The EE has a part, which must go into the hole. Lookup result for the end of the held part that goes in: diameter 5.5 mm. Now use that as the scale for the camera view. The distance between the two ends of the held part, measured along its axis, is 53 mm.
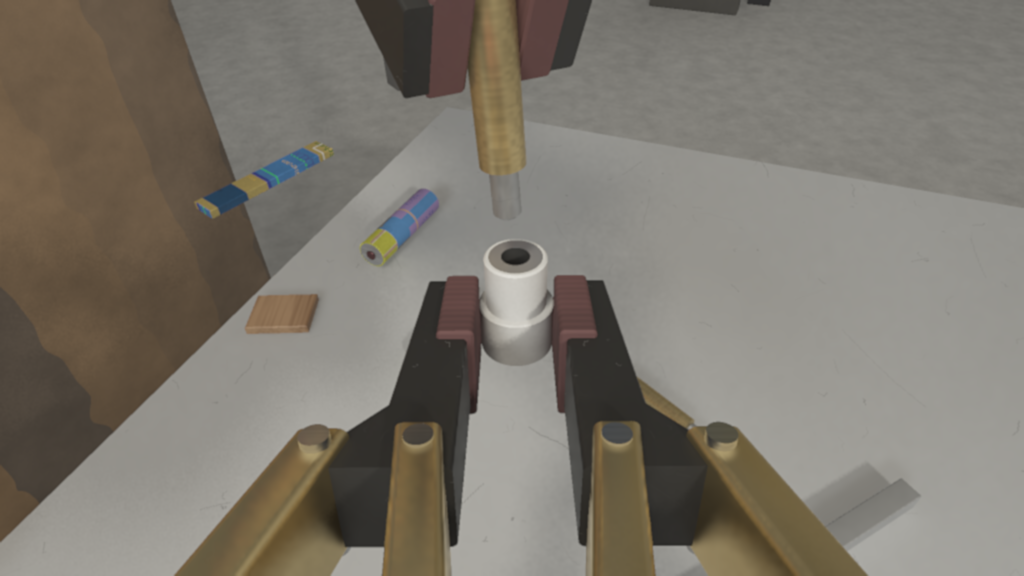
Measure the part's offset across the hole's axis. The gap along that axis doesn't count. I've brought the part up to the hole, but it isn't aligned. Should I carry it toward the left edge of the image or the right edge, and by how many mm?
The right edge, 1 mm
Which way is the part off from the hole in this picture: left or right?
left
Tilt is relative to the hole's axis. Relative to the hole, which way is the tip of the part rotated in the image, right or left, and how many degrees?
Right, 3 degrees
